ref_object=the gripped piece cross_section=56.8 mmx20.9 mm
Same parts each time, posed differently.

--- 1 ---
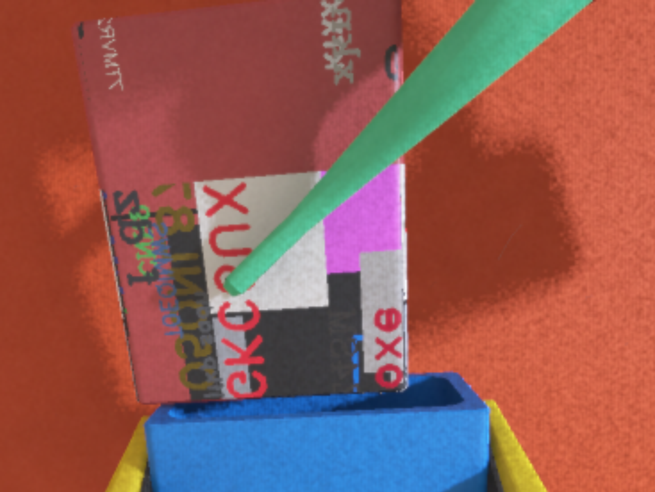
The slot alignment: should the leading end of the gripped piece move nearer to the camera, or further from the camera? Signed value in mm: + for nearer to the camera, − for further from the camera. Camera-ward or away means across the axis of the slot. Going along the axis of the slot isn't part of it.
-2.2

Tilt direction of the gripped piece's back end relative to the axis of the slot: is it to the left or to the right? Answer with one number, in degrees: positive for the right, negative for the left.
-1.3

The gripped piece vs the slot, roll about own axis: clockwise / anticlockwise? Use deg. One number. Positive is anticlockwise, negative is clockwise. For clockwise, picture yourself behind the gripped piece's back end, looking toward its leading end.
-2.4
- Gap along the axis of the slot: 3.9 mm

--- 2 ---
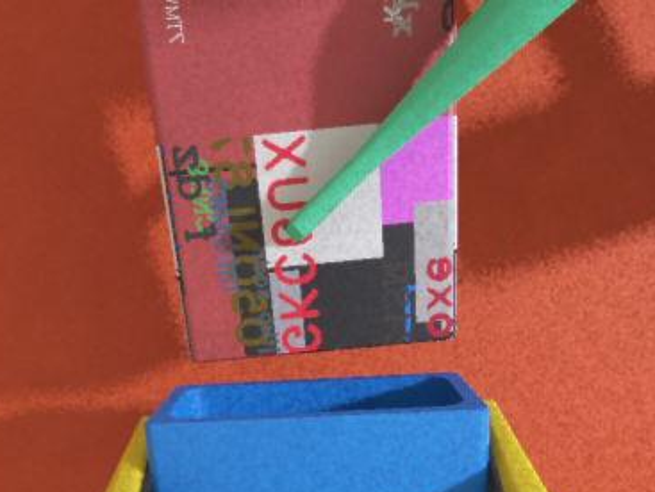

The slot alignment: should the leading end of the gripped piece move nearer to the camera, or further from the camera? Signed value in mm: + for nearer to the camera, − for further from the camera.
3.8

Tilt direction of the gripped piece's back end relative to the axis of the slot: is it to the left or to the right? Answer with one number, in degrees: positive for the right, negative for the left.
-1.7

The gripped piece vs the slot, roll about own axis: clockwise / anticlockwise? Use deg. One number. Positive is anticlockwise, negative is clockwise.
2.7
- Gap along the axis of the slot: 11.9 mm

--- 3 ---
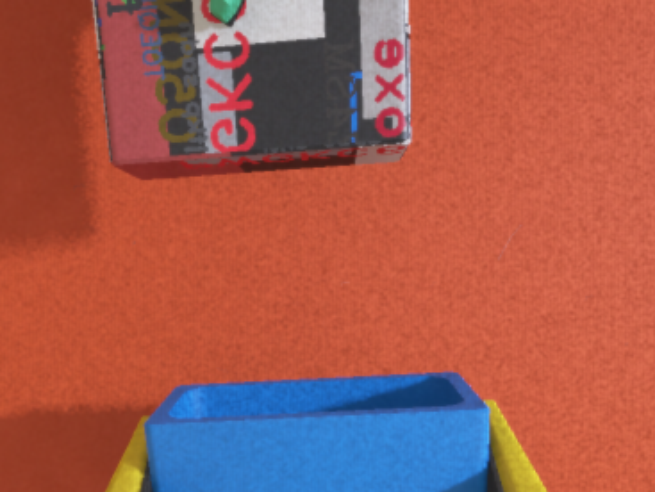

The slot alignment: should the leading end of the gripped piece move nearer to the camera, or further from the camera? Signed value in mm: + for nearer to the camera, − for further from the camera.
-1.9

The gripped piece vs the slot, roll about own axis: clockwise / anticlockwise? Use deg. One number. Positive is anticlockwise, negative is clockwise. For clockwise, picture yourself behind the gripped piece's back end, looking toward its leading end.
-1.0
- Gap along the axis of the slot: 49.0 mm

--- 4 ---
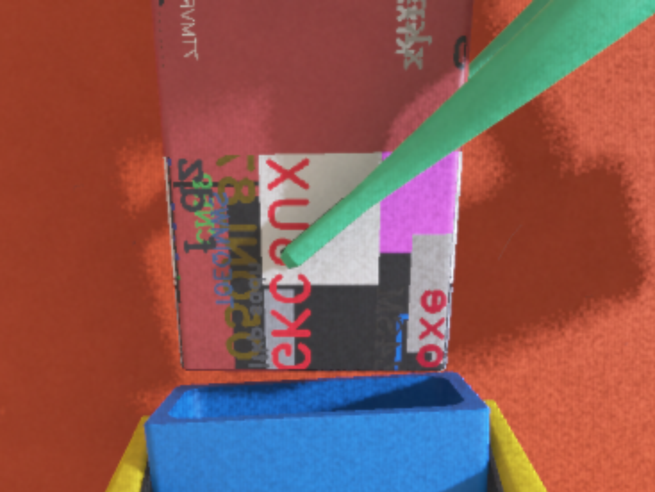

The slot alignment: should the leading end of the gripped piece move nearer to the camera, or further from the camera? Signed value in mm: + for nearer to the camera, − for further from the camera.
3.5

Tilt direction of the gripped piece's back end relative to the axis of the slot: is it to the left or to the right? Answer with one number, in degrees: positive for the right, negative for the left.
2.6

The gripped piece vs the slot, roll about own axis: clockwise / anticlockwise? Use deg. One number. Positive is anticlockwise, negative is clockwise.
-1.4
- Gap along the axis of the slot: 7.7 mm

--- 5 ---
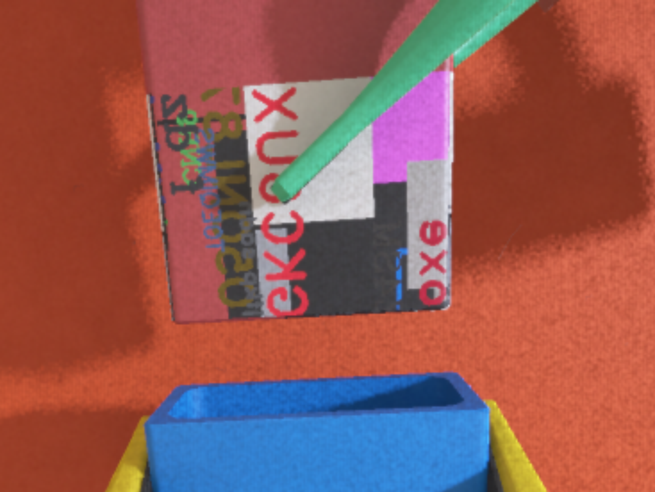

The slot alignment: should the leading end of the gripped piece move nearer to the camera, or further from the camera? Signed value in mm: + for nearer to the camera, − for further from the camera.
0.0

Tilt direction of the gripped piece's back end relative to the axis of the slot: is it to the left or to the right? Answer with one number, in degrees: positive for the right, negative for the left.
0.0

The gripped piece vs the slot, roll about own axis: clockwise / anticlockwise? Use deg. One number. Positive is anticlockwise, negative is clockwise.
0.0
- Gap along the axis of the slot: 18.9 mm

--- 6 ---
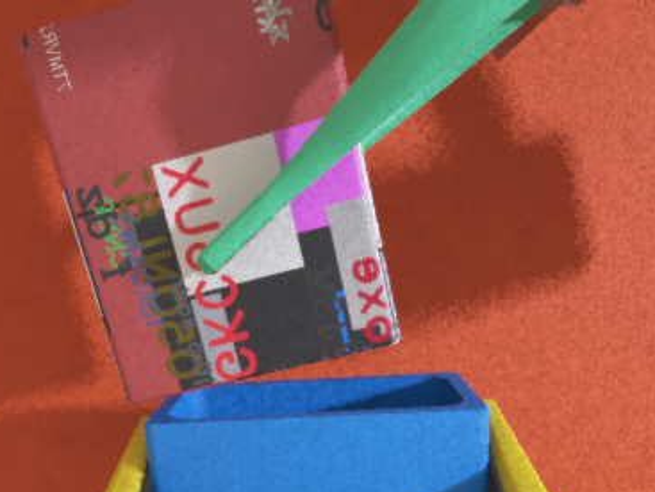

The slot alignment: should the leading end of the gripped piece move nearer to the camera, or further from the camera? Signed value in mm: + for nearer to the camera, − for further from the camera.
-5.1

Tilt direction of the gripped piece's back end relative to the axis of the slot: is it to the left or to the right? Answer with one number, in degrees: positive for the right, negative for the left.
-10.3

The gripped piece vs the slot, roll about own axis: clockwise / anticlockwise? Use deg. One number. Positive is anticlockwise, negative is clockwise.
-0.7
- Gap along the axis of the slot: 8.3 mm
